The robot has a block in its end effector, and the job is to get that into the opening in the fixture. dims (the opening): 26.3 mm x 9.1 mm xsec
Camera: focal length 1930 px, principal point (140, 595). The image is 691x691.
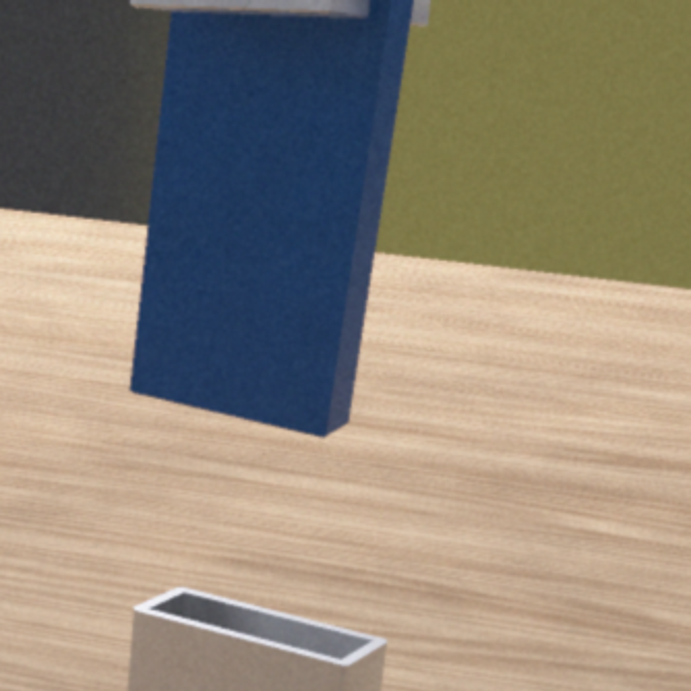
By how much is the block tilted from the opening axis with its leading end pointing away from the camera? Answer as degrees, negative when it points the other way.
3.0
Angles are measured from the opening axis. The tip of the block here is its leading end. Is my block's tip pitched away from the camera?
Yes.
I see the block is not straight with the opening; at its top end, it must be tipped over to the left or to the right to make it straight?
It must be tipped to the left.
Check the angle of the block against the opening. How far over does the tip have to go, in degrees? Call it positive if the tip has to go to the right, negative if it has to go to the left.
+2.1°
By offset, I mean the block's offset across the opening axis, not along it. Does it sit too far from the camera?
No.
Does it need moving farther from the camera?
Yes.
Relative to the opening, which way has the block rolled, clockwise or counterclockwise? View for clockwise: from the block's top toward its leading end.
counterclockwise
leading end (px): (238, 409)
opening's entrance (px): (259, 624)
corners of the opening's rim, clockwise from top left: (147, 608), (184, 591), (373, 640), (341, 659)
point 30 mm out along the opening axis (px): (284, 381)
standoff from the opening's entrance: 26.5 mm
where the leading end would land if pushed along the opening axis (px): (217, 624)
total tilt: 3.7°
